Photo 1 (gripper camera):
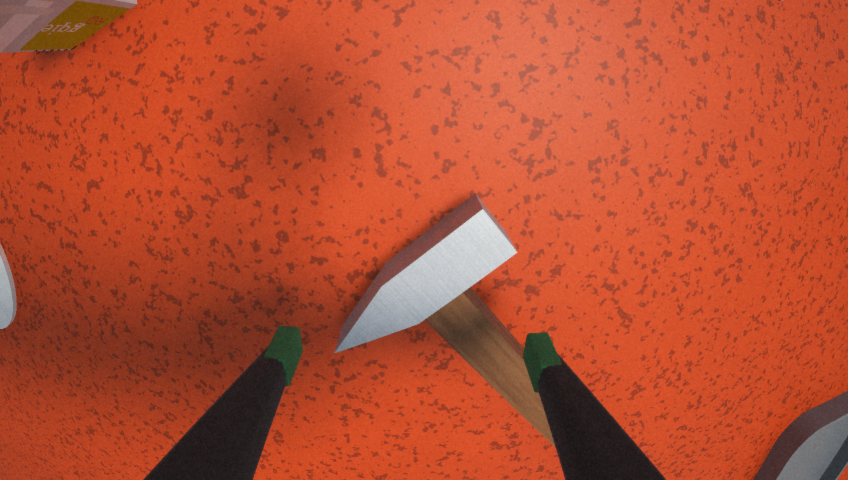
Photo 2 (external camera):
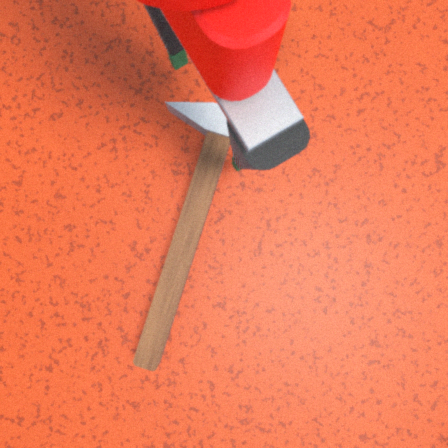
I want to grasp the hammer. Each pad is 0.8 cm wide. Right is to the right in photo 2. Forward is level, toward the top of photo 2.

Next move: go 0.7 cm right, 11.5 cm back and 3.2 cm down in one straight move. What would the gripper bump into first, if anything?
The hammer
